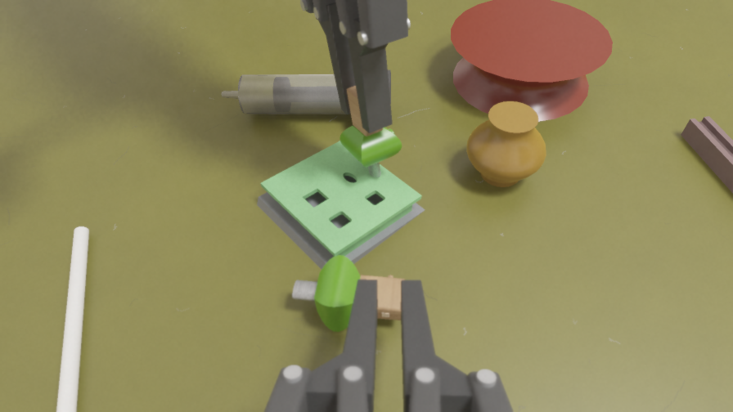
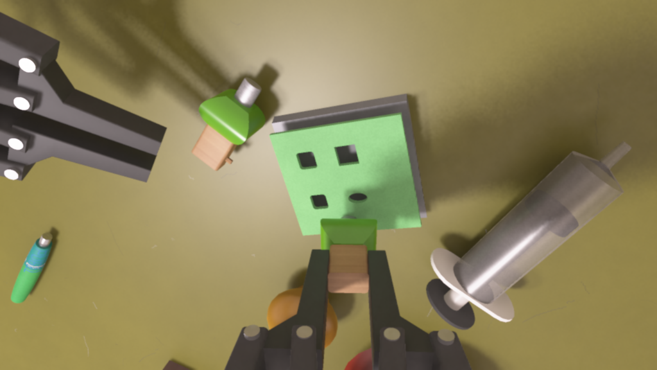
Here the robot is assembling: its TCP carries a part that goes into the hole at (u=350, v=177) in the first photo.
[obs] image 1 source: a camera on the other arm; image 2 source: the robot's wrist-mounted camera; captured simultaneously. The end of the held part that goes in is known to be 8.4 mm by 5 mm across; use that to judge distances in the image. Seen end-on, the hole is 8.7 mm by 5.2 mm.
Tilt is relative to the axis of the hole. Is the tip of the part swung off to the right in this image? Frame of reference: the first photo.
Yes.

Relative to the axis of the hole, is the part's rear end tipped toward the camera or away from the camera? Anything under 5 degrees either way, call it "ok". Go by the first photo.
Away

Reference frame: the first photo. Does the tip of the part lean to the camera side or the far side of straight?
It leans to the camera side, by 8°.

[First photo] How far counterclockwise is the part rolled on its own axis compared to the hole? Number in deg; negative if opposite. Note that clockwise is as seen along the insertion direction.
-13

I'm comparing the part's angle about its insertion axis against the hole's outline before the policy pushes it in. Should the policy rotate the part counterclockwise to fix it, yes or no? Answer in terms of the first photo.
Yes.

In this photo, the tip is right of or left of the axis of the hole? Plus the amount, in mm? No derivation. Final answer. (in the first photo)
12 mm right

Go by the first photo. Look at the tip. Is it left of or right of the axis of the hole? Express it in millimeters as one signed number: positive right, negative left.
12

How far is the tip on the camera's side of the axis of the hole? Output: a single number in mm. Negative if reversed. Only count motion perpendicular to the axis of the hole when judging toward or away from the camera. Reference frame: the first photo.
-2

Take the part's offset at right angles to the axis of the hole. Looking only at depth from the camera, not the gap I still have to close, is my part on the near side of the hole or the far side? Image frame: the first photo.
It's on the far side.

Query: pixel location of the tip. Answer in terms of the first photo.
(375, 173)

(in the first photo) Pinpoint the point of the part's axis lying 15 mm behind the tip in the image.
(370, 147)

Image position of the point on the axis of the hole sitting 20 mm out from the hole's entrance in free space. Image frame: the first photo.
(349, 145)

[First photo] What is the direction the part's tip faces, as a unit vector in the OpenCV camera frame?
[0.14, 0.77, 0.62]

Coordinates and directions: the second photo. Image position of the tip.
(348, 220)

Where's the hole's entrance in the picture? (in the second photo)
(357, 198)

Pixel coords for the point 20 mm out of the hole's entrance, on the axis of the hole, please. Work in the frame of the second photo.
(349, 224)

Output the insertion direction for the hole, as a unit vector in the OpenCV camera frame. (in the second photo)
[0.23, -0.50, 0.84]

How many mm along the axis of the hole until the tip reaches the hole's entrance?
1 mm

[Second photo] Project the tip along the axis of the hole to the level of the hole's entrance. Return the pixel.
(349, 219)

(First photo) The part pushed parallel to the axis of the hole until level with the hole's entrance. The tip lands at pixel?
(374, 174)

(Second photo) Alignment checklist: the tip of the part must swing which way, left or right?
right

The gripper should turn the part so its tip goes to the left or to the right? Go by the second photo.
So the tip goes to the right.

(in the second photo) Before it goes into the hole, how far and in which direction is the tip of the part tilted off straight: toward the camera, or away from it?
7° away from the camera

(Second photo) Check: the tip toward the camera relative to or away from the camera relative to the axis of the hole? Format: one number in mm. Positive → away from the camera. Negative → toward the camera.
12

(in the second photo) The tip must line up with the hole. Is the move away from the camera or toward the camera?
Toward

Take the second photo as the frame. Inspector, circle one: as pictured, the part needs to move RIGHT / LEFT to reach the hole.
Right

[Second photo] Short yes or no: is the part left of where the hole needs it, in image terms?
Yes
